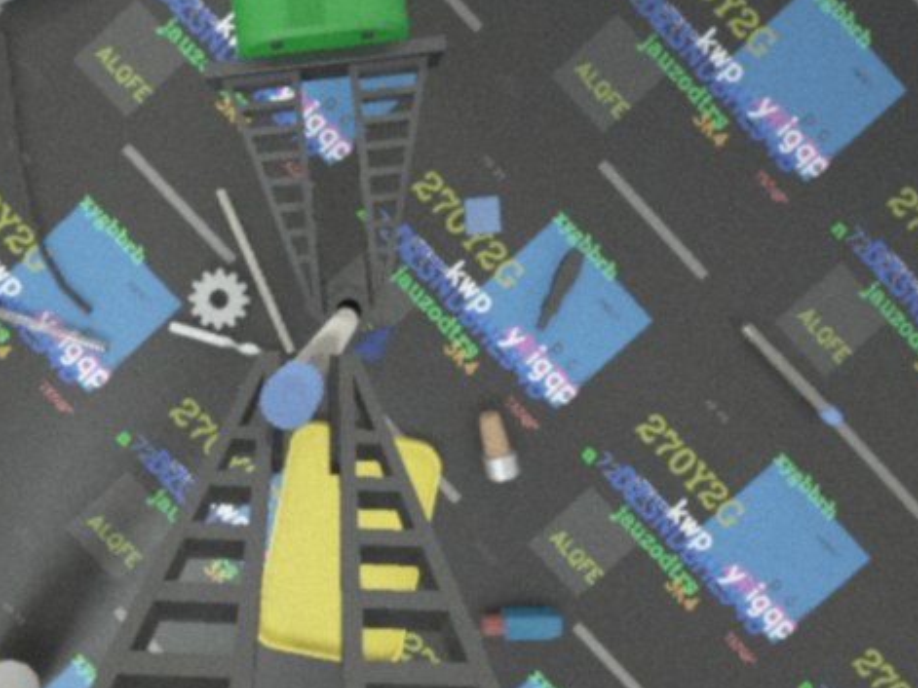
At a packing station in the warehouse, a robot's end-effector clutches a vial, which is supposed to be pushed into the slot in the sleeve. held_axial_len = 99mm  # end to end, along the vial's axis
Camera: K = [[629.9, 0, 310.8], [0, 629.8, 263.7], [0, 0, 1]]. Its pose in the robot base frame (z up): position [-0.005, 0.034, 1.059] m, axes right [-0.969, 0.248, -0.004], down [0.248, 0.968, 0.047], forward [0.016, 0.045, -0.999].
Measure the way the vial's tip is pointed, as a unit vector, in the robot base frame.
[-0.16, 0.02, -0.99]
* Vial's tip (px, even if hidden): (345, 320)
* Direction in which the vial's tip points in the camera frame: [0.16, -0.07, 0.98]

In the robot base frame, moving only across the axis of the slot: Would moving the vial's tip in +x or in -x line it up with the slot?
-x
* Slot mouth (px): (349, 311)
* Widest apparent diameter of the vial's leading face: 22 px
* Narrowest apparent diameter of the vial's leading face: 21 px

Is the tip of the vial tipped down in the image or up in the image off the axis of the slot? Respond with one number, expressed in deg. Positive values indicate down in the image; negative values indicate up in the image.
-1.3

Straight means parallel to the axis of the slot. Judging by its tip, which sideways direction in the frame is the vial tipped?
Right

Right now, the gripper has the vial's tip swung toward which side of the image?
Right
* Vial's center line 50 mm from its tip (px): (324, 349)

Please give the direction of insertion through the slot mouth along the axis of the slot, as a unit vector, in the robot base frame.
[-0.03, 0.01, -1.00]
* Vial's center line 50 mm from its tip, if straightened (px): (348, 345)

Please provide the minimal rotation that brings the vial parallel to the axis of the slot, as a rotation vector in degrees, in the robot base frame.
[0, -7, 0]
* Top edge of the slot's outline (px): (349, 298)
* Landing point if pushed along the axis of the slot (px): (344, 312)
